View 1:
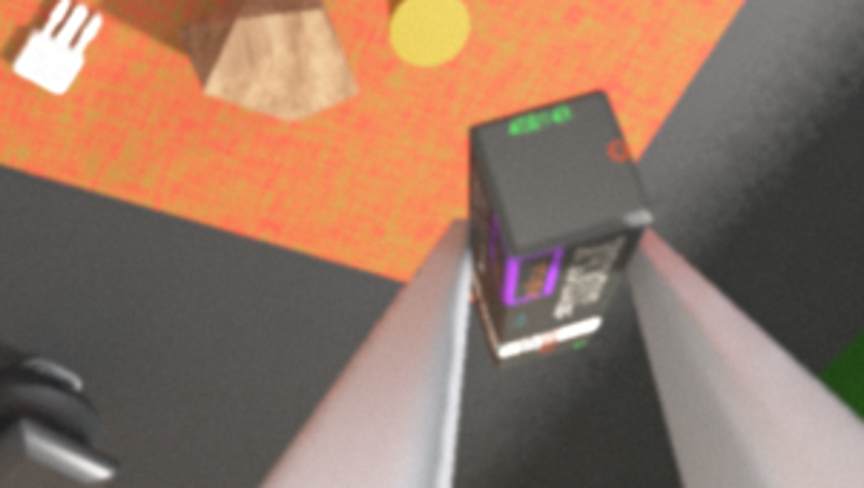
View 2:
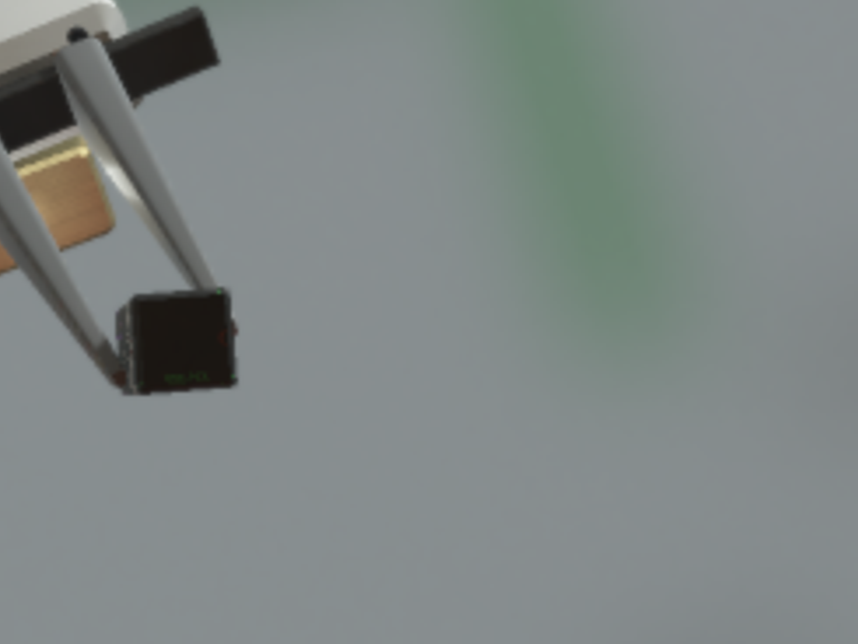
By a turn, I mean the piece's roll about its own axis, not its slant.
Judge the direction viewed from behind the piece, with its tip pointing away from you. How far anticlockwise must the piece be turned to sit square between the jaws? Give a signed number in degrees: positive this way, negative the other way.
-19
